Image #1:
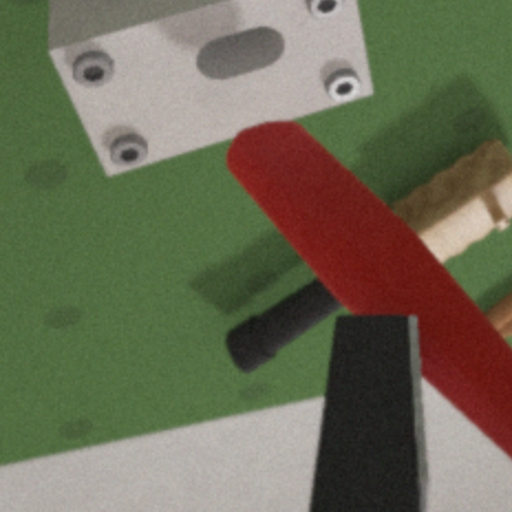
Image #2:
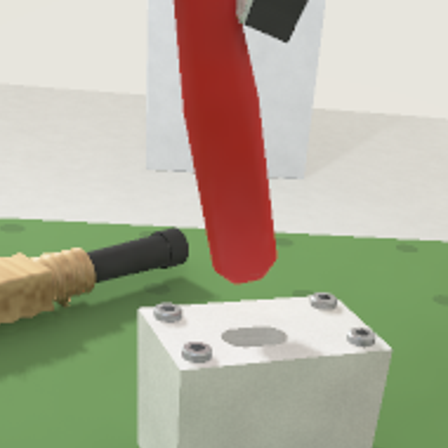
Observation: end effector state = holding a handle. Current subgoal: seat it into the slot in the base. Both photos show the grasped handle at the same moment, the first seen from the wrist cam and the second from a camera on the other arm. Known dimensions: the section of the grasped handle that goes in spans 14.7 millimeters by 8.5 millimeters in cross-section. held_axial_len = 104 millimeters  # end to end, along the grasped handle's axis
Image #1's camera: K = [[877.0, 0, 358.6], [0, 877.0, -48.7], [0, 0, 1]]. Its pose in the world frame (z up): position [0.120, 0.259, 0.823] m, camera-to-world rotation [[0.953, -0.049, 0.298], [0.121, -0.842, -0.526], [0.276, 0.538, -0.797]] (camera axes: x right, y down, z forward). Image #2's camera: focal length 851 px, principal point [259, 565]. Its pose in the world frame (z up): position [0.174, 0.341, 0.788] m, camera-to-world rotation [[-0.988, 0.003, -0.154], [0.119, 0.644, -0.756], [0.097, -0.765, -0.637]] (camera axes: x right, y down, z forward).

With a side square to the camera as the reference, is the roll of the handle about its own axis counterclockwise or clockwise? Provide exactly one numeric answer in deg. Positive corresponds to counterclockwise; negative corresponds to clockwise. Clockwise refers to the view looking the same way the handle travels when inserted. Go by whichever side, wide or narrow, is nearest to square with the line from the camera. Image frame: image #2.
+4
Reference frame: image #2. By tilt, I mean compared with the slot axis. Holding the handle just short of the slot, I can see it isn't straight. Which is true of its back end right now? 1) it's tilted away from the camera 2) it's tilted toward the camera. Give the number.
2
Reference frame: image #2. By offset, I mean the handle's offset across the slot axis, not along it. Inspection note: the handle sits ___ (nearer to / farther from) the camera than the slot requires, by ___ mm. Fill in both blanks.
Farther from, 10.6 mm
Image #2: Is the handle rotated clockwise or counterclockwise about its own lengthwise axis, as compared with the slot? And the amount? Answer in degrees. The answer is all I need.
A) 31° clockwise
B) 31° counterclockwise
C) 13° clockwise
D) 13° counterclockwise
C
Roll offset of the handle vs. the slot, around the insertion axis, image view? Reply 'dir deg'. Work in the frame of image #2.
cw 13
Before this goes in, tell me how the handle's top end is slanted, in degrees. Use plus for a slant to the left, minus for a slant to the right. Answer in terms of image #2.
+11°
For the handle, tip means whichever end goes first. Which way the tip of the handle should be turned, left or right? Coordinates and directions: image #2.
It should be turned to the left.
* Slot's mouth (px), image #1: [241, 53]
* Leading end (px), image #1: [256, 137]
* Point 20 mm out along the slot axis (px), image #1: [262, 133]
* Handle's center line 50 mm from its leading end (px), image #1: [422, 313]
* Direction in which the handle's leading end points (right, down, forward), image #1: [-0.52, -0.27, 0.81]
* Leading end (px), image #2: [247, 275]
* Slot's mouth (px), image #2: [255, 336]
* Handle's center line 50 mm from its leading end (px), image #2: [211, 45]
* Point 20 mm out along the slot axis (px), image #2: [263, 248]
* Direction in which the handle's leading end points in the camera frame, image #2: [0.12, 0.55, 0.83]
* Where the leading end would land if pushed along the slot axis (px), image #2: [243, 316]
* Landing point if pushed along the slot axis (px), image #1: [246, 99]
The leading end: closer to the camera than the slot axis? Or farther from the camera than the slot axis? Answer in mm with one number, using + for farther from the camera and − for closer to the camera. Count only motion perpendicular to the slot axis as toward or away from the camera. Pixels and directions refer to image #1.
+10.9
